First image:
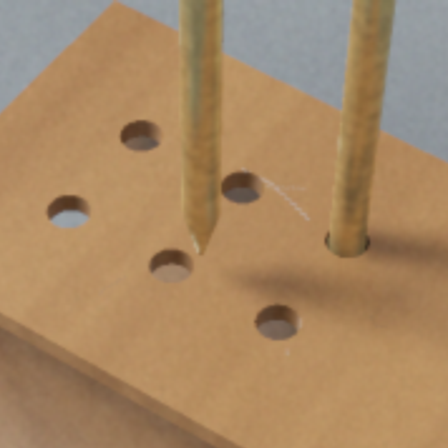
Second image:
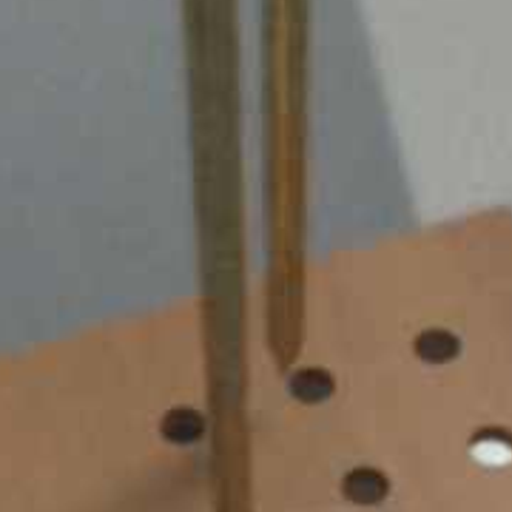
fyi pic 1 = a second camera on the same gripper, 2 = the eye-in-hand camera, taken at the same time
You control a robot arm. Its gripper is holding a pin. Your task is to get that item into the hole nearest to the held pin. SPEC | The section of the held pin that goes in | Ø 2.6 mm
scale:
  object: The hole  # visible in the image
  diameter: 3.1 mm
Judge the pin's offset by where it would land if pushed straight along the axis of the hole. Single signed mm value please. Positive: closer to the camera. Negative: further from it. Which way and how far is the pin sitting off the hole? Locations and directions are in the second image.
1.3

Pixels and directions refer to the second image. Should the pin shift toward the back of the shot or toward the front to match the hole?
Toward the back

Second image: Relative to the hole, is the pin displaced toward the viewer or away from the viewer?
Toward the viewer

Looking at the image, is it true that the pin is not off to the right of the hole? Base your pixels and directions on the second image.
Yes

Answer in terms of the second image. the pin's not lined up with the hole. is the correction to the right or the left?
to the right

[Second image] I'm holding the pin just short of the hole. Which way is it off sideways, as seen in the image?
Left.
